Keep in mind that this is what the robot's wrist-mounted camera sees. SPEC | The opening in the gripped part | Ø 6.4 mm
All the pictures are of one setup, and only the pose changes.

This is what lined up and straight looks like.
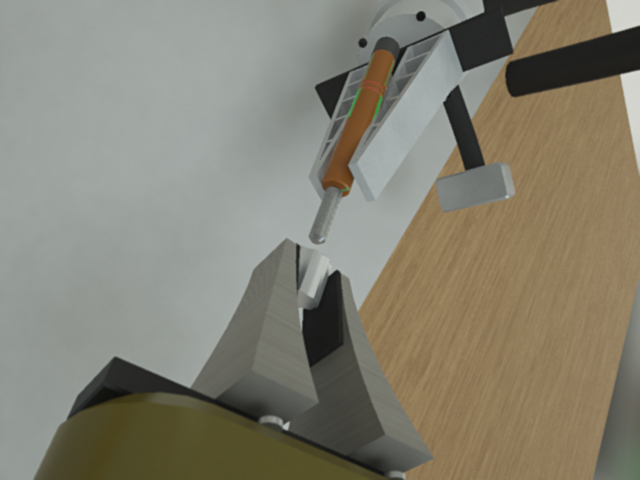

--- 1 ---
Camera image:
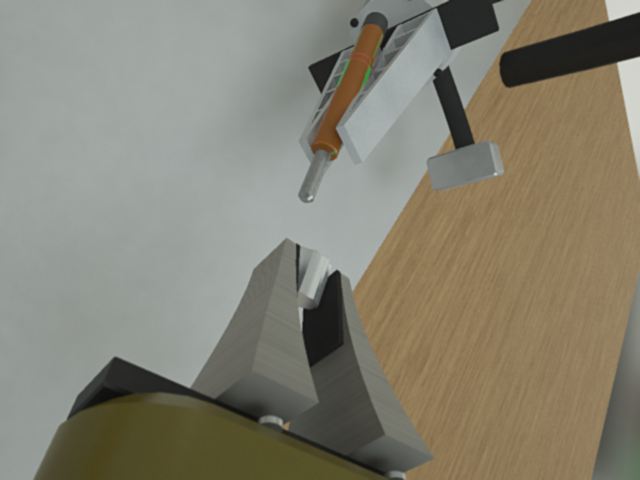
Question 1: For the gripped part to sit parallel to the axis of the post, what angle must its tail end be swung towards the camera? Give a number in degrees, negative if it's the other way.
2

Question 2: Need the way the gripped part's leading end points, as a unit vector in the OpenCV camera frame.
[0.31, -0.84, 0.45]

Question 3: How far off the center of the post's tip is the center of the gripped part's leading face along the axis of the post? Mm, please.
21.4 mm

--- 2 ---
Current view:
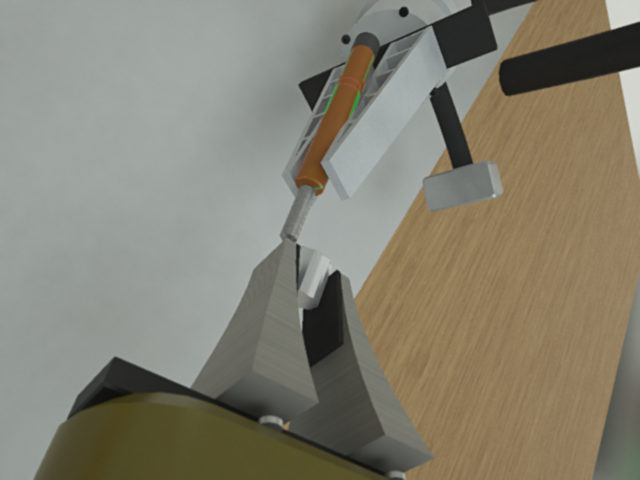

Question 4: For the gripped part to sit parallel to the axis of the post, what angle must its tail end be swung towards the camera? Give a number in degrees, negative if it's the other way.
0

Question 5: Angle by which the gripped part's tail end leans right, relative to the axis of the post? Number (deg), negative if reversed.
-1

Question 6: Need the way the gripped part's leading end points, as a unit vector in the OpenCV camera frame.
[0.32, -0.82, 0.48]

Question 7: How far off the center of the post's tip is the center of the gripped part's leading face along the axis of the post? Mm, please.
1.9 mm

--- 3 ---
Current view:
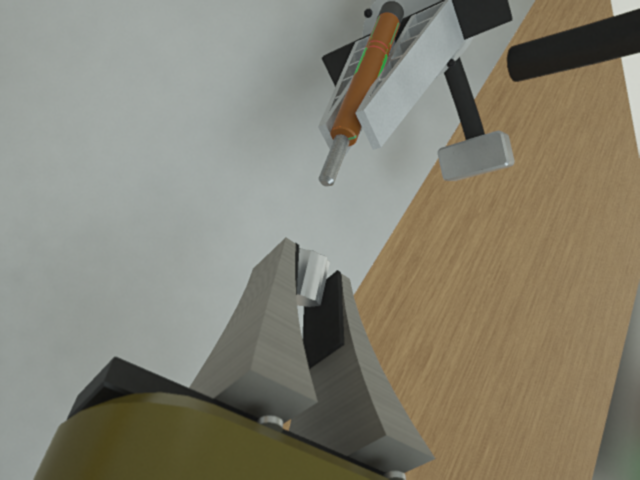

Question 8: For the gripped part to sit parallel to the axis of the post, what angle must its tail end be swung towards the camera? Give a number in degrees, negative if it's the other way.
7

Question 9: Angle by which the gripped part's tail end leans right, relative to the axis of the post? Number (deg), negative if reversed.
7

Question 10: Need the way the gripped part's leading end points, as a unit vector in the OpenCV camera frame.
[0.21, -0.91, 0.35]

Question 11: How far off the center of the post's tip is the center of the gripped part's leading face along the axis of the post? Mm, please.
30.8 mm

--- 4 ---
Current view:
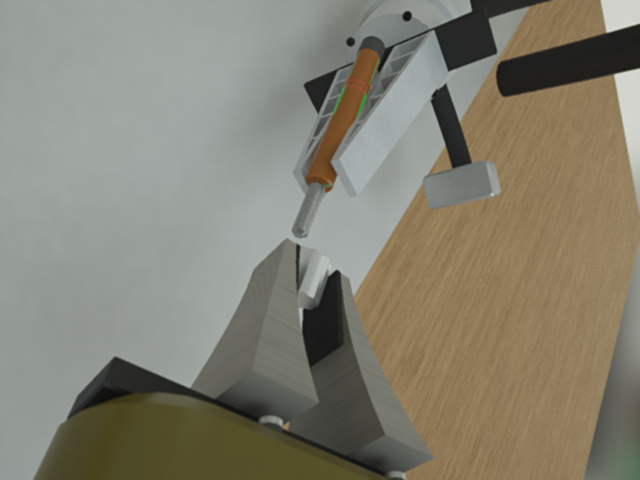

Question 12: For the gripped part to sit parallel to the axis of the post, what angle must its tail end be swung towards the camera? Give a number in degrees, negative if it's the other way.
0

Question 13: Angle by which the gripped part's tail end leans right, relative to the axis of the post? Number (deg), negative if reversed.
0

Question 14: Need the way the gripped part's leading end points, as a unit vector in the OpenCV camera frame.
[0.30, -0.83, 0.47]

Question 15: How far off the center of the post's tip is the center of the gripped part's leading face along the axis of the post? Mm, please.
8.4 mm

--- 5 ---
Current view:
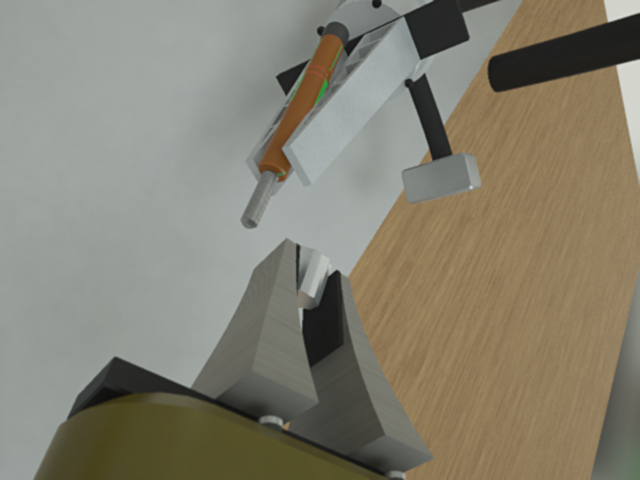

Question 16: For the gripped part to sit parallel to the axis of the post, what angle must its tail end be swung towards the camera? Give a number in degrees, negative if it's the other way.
-1

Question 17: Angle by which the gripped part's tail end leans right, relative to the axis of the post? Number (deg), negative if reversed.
0

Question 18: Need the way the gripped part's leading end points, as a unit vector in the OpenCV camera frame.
[0.29, -0.82, 0.48]

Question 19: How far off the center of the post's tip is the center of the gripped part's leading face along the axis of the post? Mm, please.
2.6 mm

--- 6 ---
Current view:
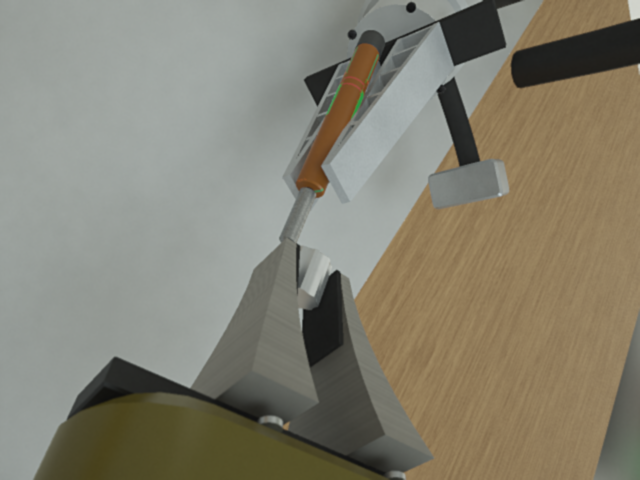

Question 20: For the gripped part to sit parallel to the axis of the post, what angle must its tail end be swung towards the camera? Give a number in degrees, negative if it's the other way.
-5

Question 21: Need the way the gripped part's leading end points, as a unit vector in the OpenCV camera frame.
[0.31, -0.79, 0.52]

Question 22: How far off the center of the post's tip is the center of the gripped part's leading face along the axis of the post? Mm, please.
0.8 mm

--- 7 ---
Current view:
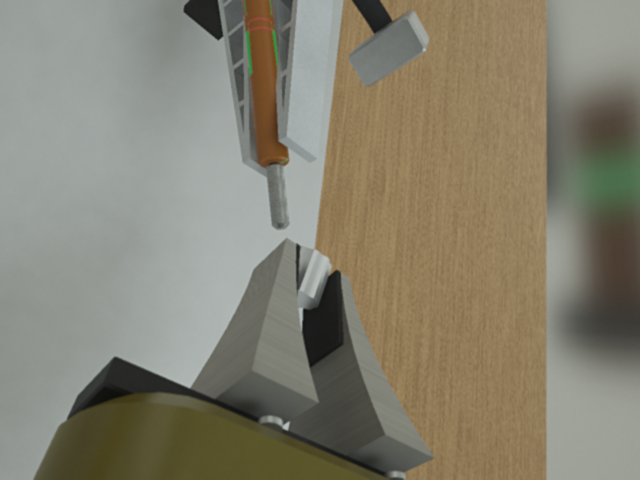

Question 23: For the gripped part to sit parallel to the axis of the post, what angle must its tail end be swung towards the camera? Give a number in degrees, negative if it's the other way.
-20

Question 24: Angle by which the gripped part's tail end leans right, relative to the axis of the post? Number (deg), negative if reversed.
-25

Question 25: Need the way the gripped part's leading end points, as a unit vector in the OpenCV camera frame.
[0.30, -0.83, 0.47]

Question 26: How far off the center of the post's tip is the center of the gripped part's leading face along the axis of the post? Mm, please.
11.3 mm
